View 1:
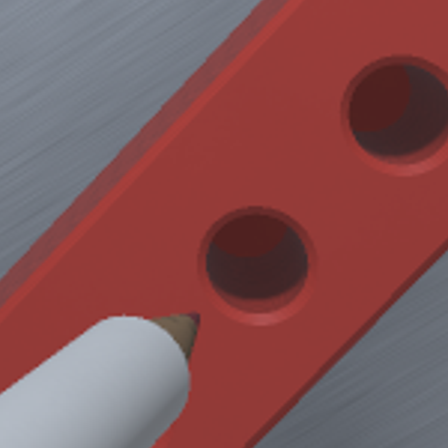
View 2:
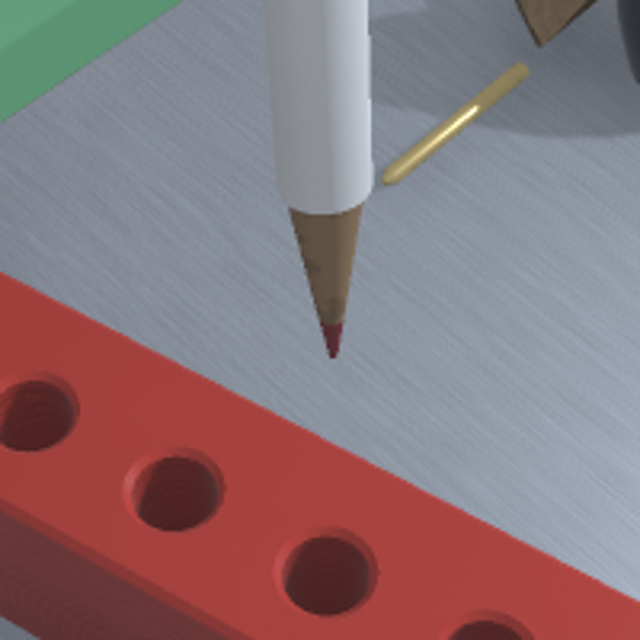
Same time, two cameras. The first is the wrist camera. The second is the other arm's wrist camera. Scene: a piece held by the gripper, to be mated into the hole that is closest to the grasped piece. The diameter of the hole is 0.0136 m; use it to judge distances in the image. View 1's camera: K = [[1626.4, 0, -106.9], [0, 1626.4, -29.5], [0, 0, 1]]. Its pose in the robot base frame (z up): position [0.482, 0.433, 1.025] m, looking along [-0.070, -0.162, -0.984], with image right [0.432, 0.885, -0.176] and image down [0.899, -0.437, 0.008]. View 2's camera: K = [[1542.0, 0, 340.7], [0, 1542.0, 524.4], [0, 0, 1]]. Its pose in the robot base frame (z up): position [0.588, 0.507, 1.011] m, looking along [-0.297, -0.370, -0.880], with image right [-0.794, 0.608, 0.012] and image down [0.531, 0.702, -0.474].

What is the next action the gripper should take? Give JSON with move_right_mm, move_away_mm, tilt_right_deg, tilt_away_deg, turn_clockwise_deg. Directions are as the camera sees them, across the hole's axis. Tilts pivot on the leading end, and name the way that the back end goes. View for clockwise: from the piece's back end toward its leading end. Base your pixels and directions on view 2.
{"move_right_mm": -0.7, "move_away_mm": -8.8, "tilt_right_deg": 3, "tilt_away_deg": -13, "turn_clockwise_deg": 0}
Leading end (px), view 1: (195, 317)
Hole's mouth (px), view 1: (257, 265)
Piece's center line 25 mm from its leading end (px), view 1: (135, 371)
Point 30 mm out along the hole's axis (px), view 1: (268, 313)
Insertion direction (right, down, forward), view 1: [0.18, -0.01, 0.98]
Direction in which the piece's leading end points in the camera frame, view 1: [0.40, -0.01, 0.92]
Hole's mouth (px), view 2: (325, 571)
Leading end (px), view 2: (333, 355)
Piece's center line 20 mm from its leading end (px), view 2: (326, 231)
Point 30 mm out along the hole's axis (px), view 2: (326, 472)
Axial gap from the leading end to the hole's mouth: 45 mm
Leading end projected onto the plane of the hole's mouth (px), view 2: (331, 521)
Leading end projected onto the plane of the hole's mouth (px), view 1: (193, 245)
